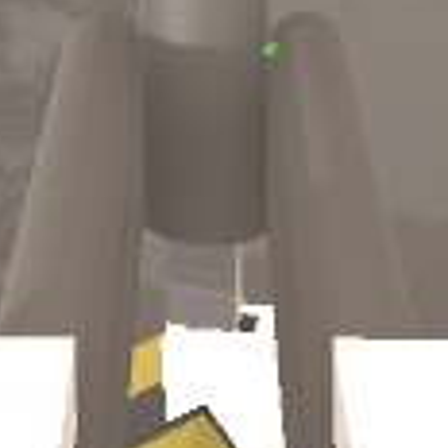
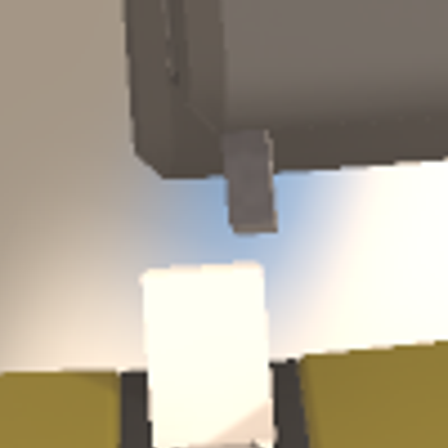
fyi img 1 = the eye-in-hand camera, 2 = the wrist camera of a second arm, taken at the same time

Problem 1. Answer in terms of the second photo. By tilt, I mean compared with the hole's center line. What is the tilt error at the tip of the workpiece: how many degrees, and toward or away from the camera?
5° toward the camera
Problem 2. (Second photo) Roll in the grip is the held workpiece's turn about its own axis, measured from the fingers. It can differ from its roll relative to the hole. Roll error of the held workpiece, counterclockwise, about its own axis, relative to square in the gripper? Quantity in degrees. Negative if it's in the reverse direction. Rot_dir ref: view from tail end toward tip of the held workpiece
-15
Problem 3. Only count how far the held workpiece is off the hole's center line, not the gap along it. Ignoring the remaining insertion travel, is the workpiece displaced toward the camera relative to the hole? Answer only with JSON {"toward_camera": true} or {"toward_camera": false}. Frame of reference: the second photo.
{"toward_camera": true}
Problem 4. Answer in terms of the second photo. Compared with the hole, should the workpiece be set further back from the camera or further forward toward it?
Further back
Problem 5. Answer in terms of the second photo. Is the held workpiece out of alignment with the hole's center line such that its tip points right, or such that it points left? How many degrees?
Right, 1°
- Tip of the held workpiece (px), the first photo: [205, 320]
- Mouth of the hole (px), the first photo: [223, 321]
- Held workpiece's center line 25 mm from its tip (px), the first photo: [205, 56]
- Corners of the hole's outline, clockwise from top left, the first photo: [192, 311], [260, 314], [255, 331], [186, 329]
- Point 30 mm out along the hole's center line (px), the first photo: [195, 10]
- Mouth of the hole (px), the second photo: [201, 266]
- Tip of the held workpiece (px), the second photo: [254, 229]
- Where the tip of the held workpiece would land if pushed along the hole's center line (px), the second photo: [257, 262]
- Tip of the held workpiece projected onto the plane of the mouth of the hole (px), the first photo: [206, 341]
